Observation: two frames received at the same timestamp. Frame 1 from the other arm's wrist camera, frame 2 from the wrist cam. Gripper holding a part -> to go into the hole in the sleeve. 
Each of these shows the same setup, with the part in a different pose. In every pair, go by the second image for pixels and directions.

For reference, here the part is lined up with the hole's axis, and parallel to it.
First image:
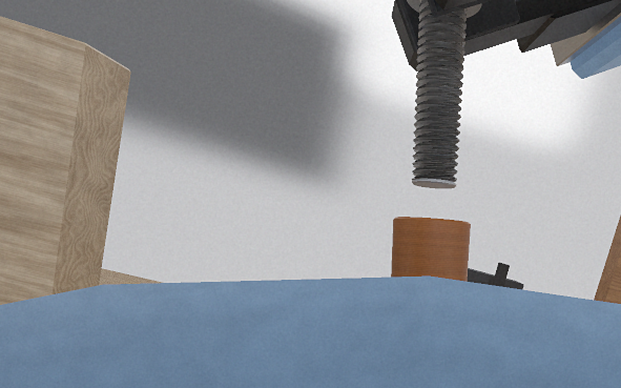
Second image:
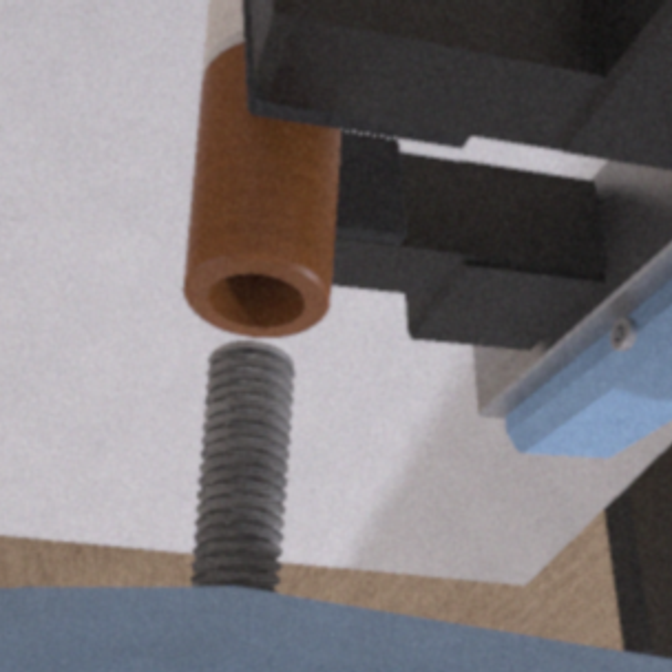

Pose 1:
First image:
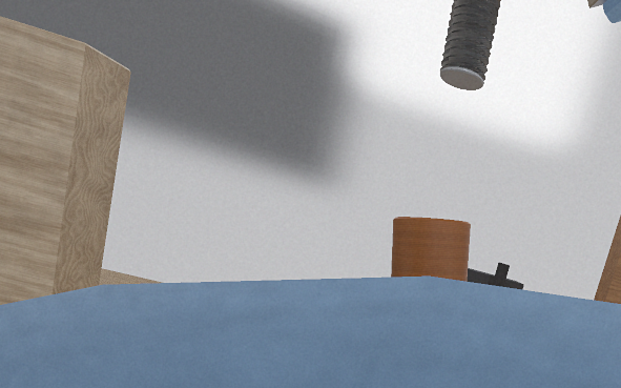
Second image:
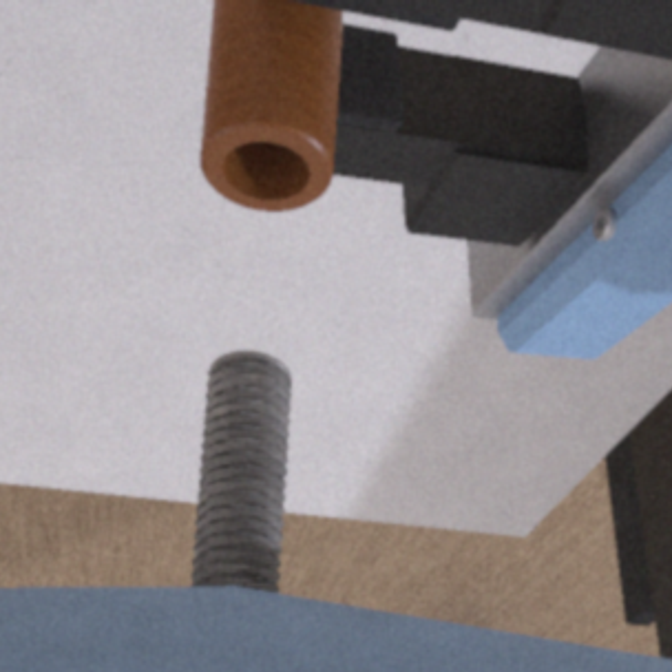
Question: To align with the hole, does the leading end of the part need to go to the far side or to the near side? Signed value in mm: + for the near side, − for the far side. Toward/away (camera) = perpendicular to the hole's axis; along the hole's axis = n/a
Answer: -5
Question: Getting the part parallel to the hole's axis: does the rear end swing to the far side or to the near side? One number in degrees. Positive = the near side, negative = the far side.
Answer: -8

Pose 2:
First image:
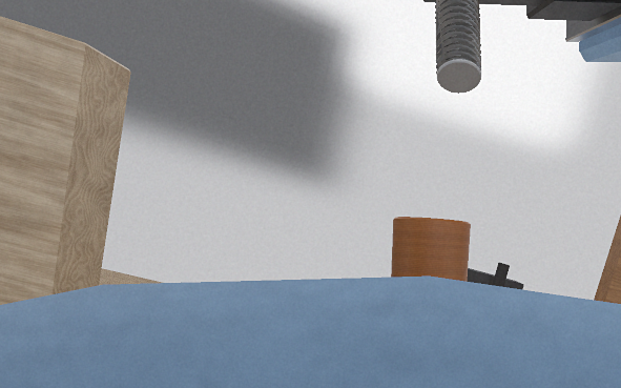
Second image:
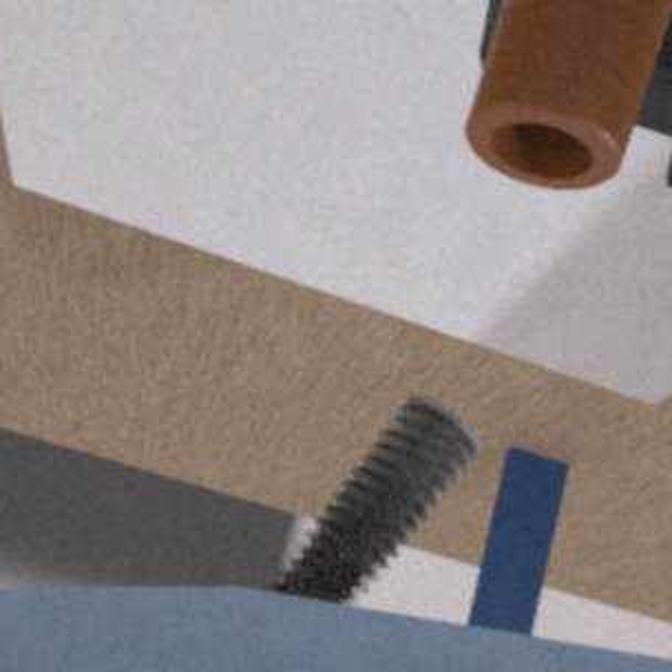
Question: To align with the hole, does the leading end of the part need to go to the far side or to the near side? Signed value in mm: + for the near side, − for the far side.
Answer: -5
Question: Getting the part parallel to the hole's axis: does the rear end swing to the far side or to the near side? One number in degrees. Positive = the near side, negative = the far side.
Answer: -4

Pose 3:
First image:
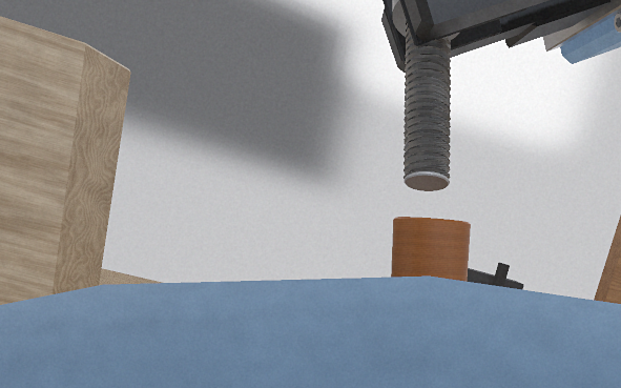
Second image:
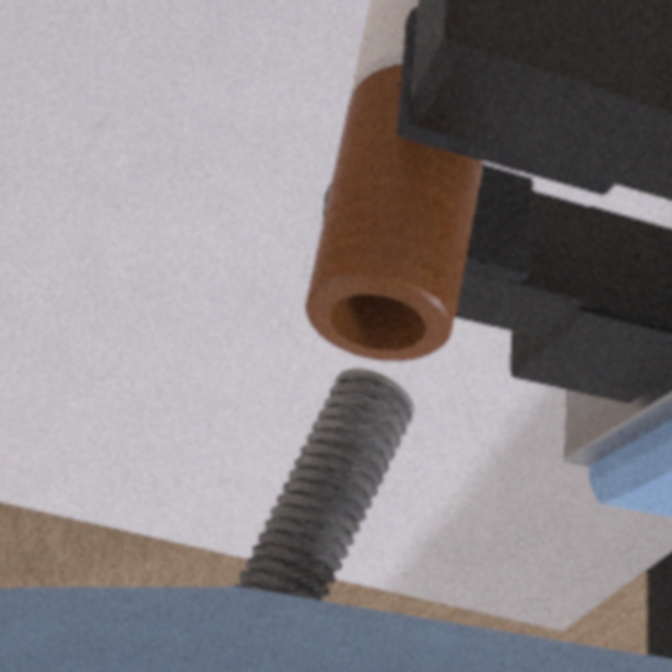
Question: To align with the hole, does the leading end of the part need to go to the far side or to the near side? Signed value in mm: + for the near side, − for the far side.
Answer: 2
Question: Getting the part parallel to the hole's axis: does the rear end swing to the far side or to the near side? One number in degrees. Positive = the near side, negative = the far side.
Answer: -1
